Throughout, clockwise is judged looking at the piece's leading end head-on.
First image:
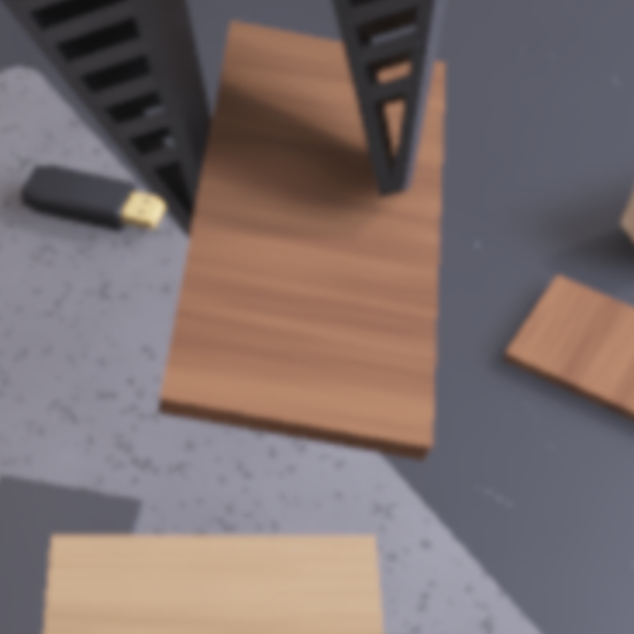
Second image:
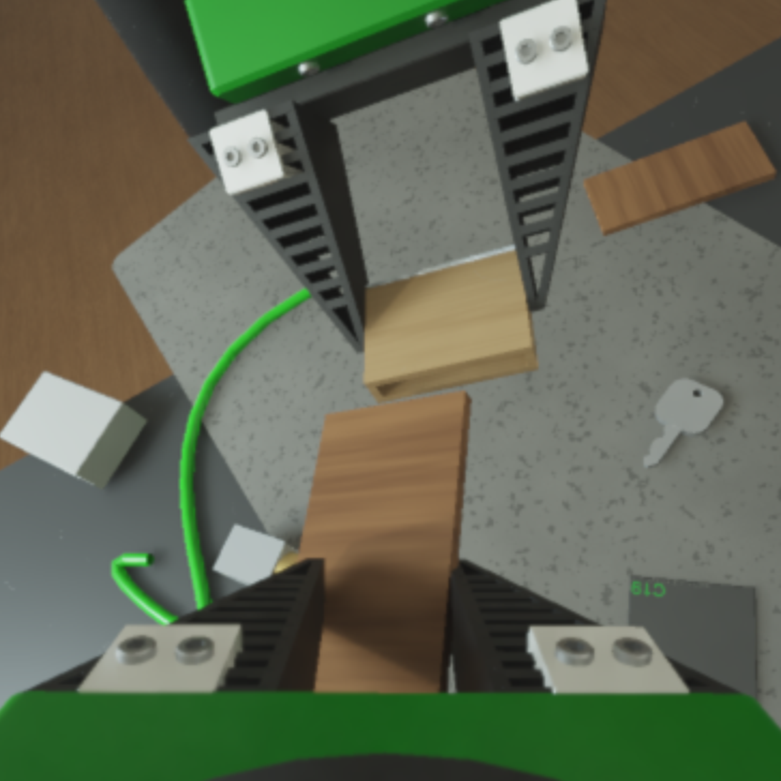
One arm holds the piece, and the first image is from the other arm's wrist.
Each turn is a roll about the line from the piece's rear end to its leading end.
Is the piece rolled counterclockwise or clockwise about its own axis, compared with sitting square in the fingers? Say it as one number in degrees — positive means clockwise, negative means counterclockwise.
29
